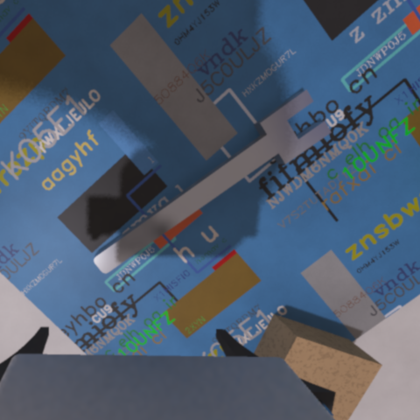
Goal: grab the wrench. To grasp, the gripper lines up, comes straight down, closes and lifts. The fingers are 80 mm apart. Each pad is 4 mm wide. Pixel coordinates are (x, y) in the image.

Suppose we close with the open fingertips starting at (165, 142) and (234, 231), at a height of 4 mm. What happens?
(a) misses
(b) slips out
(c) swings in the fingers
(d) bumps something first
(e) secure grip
e
